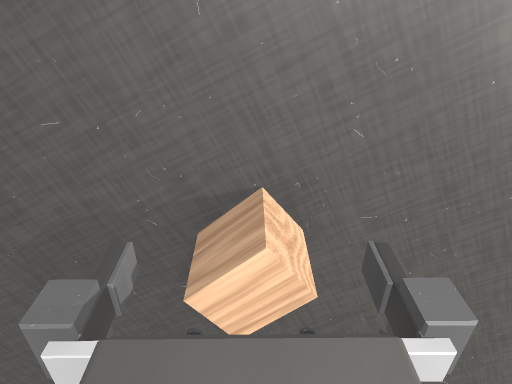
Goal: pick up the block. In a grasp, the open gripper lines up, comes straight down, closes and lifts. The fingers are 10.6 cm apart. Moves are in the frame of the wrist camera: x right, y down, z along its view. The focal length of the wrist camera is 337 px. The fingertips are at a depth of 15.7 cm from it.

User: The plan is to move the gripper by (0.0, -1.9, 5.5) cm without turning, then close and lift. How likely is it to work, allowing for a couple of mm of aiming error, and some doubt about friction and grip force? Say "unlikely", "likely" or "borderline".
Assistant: unlikely

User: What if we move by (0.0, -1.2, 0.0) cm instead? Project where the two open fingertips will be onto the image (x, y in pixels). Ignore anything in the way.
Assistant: (136, 231) and (364, 230)

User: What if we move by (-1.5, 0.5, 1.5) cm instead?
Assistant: (118, 260) and (325, 259)

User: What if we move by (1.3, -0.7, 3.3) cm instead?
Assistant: (180, 232) and (368, 232)

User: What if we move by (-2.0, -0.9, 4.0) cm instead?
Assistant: (126, 228) and (308, 227)

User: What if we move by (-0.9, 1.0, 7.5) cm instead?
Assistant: (162, 250) and (316, 249)

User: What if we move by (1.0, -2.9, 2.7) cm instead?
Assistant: (173, 193) and (366, 192)

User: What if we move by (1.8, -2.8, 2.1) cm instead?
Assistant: (183, 196) and (384, 196)

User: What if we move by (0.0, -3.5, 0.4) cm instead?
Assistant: (138, 180) and (361, 180)
